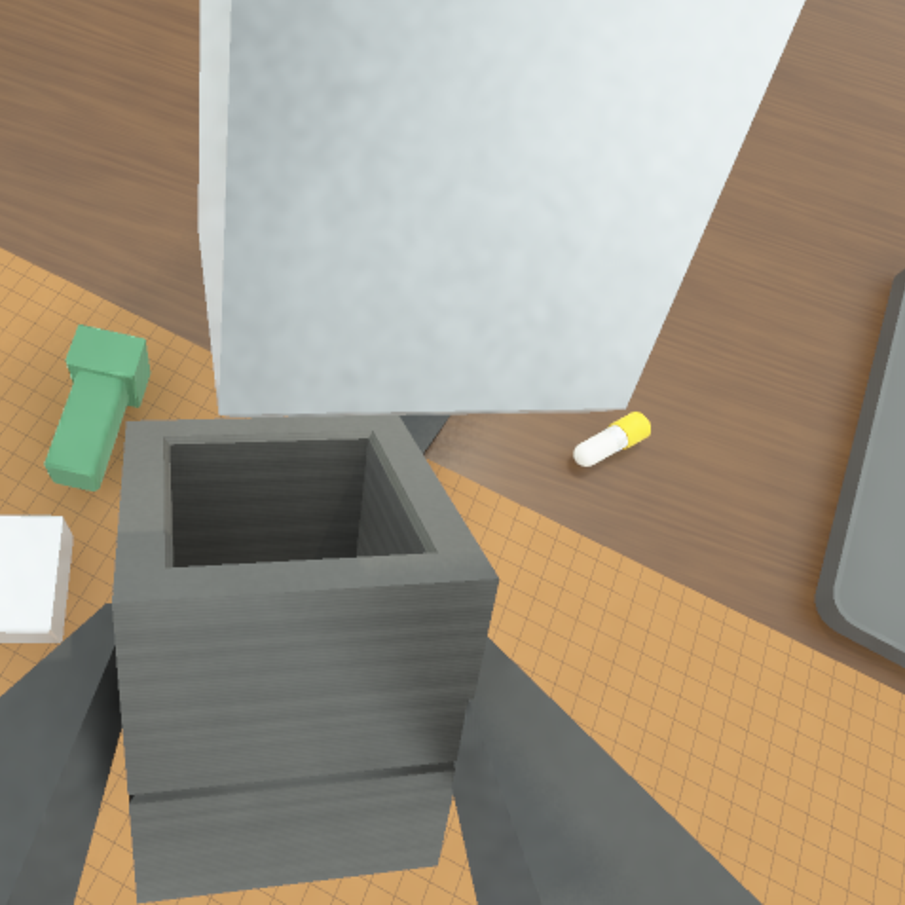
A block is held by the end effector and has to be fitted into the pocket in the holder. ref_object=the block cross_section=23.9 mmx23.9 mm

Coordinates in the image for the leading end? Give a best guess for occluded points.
(381, 318)
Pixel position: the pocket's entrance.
(285, 488)
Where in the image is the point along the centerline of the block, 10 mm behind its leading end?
(407, 173)
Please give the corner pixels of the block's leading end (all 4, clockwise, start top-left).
(210, 245), (481, 251), (600, 412), (233, 417)
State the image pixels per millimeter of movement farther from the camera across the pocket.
4.8
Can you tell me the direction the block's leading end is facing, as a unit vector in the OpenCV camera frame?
[-0.09, 0.77, 0.63]
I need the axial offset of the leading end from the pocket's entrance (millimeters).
26.6
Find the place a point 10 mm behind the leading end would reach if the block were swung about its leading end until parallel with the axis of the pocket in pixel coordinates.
(397, 165)
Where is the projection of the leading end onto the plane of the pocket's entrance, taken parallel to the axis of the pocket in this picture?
(350, 618)
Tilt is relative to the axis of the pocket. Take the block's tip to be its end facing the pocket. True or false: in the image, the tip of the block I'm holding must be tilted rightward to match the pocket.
True
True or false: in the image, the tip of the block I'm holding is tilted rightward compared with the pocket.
False
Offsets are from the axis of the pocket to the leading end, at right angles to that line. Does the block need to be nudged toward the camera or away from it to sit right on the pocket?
Away from it
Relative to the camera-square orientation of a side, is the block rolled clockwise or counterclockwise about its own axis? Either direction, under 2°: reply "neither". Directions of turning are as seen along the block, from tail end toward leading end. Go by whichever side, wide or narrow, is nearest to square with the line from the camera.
Counterclockwise
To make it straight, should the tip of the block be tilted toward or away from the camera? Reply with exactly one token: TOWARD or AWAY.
TOWARD
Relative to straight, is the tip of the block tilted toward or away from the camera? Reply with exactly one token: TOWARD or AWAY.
AWAY
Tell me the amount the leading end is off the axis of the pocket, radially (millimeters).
21.7
